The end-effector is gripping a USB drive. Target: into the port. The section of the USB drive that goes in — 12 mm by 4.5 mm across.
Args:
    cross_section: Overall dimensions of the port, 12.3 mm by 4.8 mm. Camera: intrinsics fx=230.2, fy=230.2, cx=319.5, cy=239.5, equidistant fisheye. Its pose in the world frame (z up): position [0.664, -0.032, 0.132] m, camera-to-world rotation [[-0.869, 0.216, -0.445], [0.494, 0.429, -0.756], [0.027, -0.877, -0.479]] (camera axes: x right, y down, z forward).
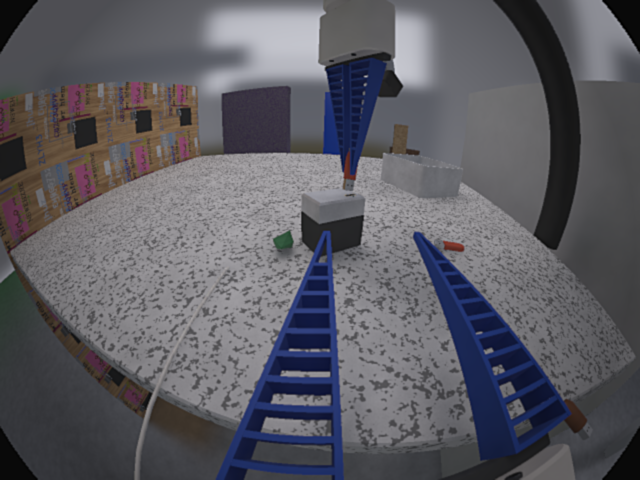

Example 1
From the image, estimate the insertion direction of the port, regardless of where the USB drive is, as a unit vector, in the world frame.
[0.00, 0.00, -1.00]
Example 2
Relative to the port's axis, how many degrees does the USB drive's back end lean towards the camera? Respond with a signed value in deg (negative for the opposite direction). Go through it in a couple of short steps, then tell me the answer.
If it were straight, the USB drive would be seen about 74° from end-on
It's seen about 88° from end-on
Its back end leans 88 - 74 = 14° further from the camera, so its tip points nearer to the camera
So: -14
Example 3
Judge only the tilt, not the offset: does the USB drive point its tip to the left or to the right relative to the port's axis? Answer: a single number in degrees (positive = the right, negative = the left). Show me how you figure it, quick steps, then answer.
Tip at (347, 190)
10 mm back along its center line: (349, 181)
If it were straight, that would be at (348, 181)
The difference has a component of 0.8 px to the right
At about 0.95 px/mm, that's 0.8 / 0.95 = 0.8 mm
Its back end leans asin(0.8 / 10) = 5° that way, so its tip points to the left
So: -5
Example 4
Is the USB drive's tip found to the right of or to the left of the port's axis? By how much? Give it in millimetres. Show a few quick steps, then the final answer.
Tip at (347, 190), port at (350, 195)
Gap along the axis ≈ 4.7 mm
Pushed straight in, it lands at (347, 194)
Its miss has a component of 2.9 px to the left
Scale that way ≈ 0.94 px/mm
Offset = 2.9 / 0.94 = 3.1 mm
So: 3.1 mm left
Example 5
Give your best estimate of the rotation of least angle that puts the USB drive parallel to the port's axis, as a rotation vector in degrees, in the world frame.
[-8, 12, 0]
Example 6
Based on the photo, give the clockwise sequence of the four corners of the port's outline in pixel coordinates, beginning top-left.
(344, 195), (353, 193), (356, 195), (346, 196)
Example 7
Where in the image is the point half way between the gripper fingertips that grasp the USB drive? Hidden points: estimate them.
(348, 173)
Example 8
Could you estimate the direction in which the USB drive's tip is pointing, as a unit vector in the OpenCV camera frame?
[-0.14, 0.95, 0.27]
